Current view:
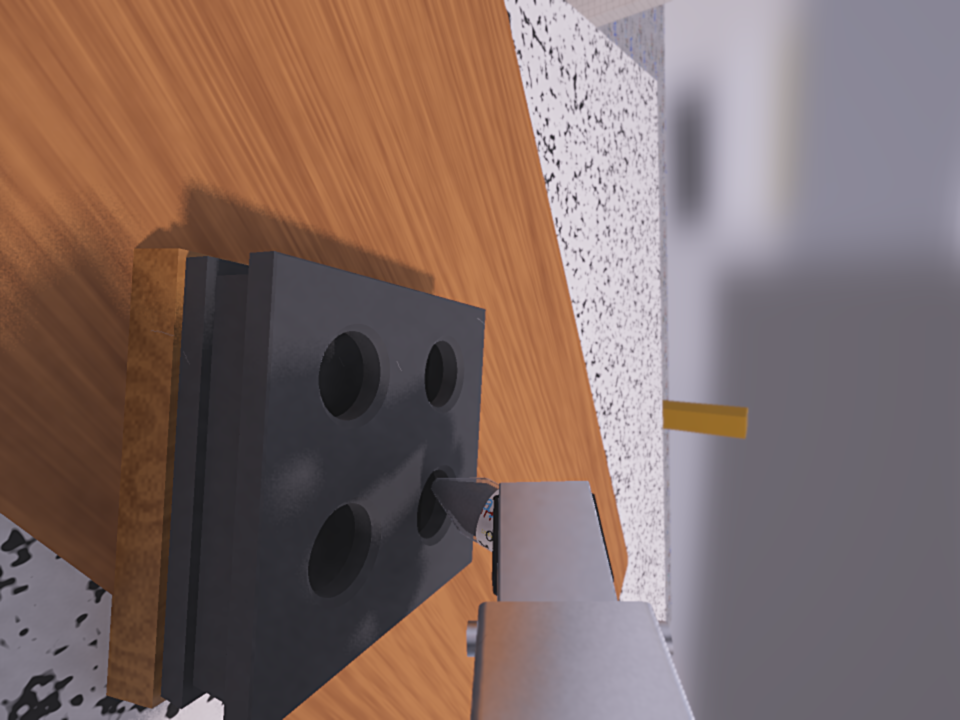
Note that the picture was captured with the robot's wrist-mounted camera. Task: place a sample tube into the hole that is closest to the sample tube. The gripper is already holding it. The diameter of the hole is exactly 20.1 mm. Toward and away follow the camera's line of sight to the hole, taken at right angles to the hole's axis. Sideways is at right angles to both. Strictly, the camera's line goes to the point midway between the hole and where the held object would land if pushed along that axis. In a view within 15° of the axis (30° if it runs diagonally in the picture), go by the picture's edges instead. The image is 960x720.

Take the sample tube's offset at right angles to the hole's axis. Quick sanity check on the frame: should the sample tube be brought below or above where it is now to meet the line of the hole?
Below
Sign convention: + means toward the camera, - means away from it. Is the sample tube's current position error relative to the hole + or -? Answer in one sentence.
The error is +.
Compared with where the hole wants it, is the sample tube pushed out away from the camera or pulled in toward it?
Pulled in
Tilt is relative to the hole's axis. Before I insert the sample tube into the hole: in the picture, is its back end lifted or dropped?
Dropped
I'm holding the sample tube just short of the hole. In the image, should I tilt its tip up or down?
Down
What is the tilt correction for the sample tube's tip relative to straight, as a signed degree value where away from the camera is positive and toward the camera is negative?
-4°
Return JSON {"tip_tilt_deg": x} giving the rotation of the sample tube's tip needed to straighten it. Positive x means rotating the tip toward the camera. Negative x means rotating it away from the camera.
{"tip_tilt_deg": 4}
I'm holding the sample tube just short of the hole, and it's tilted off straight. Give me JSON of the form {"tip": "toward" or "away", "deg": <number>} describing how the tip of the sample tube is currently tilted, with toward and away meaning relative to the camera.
{"tip": "away", "deg": 4}
